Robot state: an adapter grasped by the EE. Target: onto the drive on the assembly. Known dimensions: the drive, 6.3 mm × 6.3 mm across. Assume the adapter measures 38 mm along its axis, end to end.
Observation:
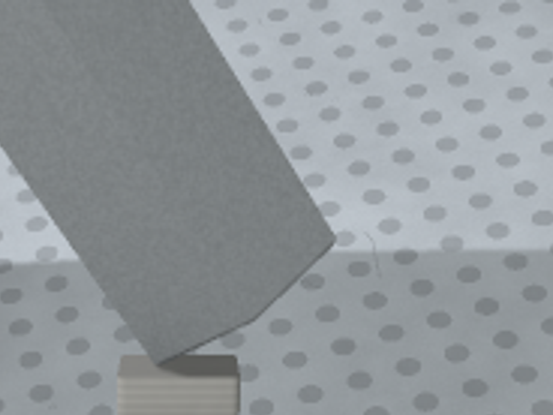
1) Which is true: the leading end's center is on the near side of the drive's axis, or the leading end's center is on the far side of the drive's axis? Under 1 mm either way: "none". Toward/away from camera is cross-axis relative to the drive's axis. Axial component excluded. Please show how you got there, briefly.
Leading end at (239, 291), drive at (178, 365)
Gap along the axis ≈ 3.5 mm
Pushed straight on, it lands at (238, 356)
Its miss has a component of 9.5 px to the far side
Scale that way ≈ 3.44 px/mm
Offset = 9.5 / 3.44 = 2.8 mm
So: Far side
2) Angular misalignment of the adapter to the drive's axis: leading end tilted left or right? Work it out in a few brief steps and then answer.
Leading end at (239, 291)
10 mm back along its center line: (133, 131)
If it were straight, that would be at (242, 93)
The difference has a component of 107.9 px left
At about 19.44 px/mm, that's 107.9 / 19.44 = 5.6 mm
Its rear end leans asin(5.6 / 10) = 34° that way, so its leading end points right
So: Right
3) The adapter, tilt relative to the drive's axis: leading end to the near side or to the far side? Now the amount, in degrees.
Far side, 10 degrees
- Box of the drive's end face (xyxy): [116, 355, 240, 377]
